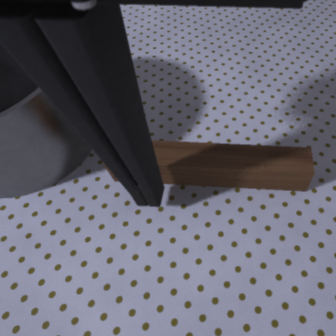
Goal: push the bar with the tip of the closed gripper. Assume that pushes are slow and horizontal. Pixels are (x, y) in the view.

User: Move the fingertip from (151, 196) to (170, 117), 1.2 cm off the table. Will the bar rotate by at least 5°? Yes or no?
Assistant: Yes
